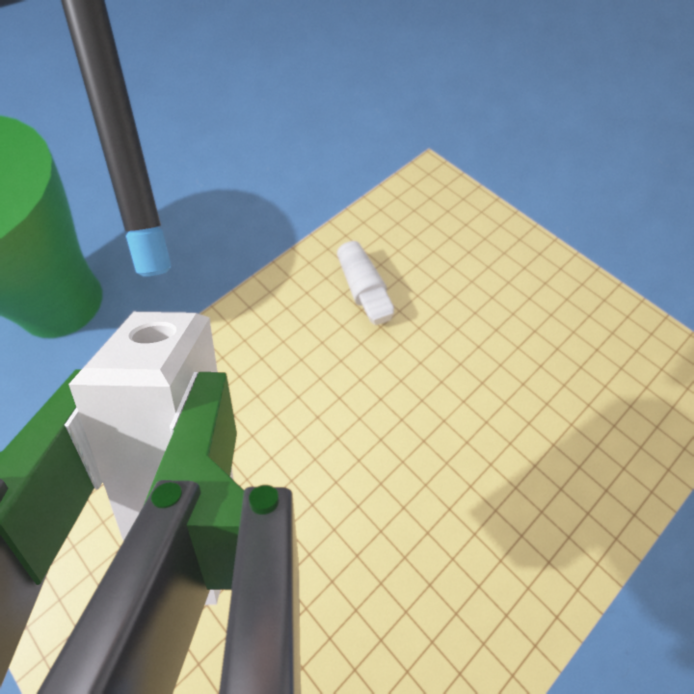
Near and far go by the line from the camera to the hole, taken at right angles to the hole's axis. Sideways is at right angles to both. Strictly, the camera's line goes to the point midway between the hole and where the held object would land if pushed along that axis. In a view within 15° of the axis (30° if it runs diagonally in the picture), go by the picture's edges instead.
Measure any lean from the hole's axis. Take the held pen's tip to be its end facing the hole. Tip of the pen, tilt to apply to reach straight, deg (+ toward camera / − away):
-11°
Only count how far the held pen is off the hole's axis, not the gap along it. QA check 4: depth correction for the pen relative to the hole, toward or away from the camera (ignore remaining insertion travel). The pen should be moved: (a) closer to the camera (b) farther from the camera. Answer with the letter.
a
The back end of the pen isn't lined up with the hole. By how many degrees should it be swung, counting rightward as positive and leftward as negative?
+3°
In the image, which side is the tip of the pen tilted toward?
Right
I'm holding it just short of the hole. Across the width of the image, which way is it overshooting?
To the right.
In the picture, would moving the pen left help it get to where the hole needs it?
Yes
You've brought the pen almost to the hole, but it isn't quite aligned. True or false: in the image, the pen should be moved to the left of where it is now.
True
